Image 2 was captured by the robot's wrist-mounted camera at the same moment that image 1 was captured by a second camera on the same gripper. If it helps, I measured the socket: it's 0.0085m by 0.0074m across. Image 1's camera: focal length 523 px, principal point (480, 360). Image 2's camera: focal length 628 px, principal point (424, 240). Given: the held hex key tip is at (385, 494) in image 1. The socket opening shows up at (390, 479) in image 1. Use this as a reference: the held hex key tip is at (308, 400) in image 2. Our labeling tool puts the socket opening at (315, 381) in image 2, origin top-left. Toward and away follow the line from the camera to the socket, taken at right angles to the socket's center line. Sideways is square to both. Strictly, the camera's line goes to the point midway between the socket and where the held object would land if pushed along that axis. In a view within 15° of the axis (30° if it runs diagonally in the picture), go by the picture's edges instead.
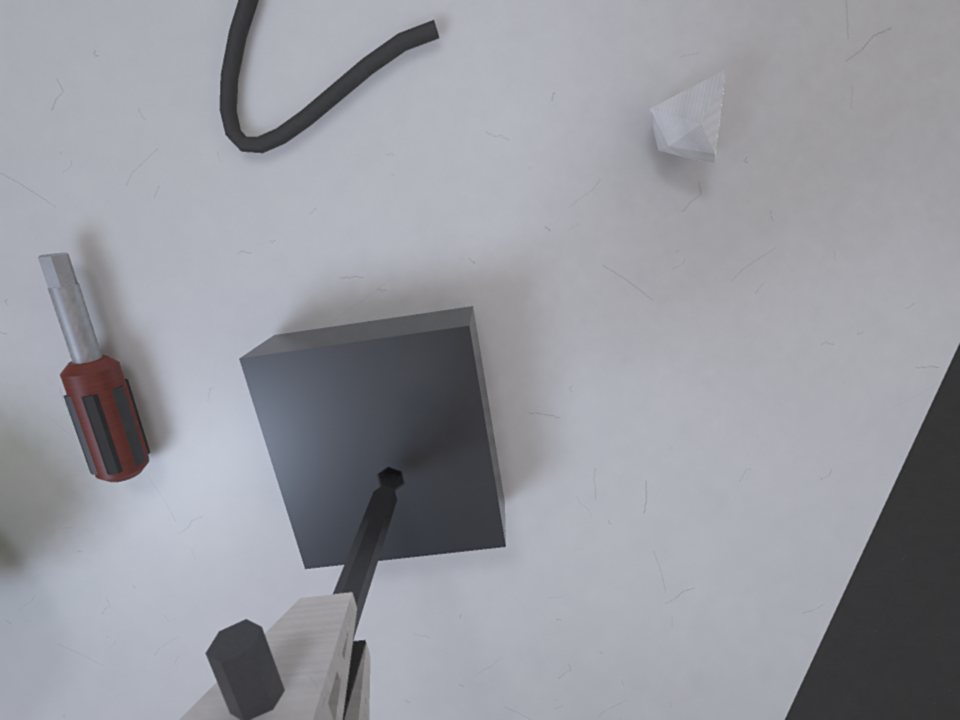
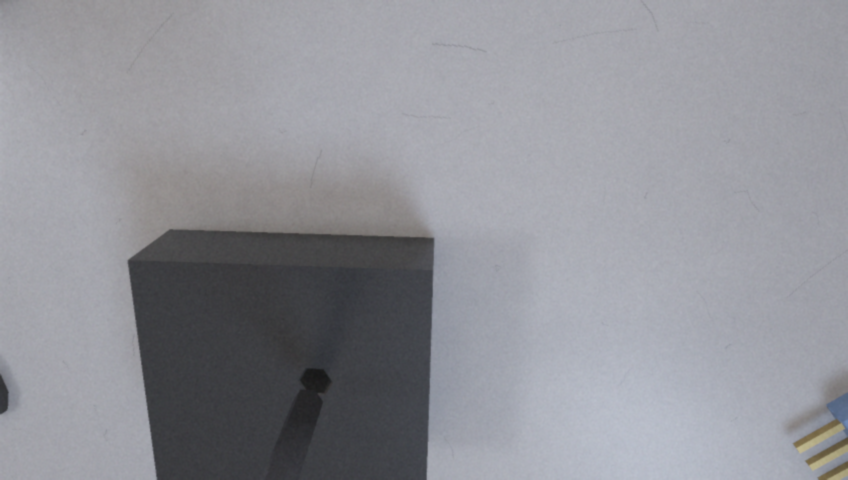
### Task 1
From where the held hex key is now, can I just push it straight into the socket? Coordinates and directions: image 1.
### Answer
Yes. It's lined up and straight, so slide it straight in.
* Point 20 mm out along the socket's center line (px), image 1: (377, 517)
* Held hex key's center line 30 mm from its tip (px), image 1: (361, 562)
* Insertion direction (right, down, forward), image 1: [0.03, -0.32, 0.95]
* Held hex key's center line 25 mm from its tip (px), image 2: (285, 465)
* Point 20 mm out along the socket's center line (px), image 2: (299, 427)
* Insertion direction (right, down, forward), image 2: [0.03, -0.32, 0.95]
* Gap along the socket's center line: 8.9 mm
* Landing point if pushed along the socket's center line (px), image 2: (315, 381)
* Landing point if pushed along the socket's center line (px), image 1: (391, 479)
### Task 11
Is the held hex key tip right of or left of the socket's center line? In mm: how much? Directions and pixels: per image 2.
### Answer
0.0 mm
